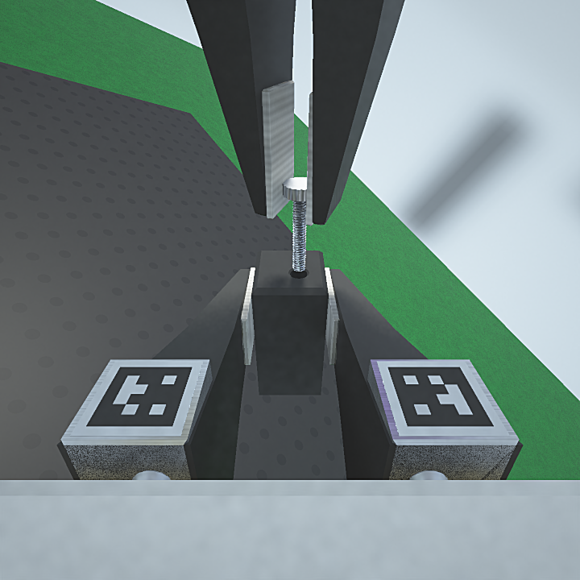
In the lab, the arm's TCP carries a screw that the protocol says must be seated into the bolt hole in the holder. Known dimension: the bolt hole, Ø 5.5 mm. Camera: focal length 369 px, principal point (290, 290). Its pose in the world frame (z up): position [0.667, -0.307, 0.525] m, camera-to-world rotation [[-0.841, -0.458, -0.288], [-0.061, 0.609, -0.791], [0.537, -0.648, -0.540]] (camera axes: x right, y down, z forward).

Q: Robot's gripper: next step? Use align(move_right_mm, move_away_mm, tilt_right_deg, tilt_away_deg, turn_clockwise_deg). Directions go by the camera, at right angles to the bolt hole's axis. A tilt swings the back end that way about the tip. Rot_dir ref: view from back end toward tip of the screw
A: align(0.0, 0.0, 0, 0, 0)
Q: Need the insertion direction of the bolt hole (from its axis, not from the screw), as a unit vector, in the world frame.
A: [-0.54, 0.02, -0.84]
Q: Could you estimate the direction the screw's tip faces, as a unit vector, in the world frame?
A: [-0.54, 0.02, -0.84]
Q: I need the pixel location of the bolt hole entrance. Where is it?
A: (298, 272)
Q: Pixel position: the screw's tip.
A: (298, 268)
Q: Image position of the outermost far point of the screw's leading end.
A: (298, 265)
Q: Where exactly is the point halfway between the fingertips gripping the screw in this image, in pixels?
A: (299, 210)
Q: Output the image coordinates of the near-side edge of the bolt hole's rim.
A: (298, 277)
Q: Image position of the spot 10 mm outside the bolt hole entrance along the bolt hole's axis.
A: (299, 244)
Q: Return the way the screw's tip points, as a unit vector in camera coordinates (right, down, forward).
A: [0.00, 0.81, 0.59]
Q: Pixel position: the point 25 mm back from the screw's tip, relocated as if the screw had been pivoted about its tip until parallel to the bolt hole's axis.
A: (300, 191)
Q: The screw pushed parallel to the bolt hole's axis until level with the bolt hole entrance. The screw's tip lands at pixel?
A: (298, 272)
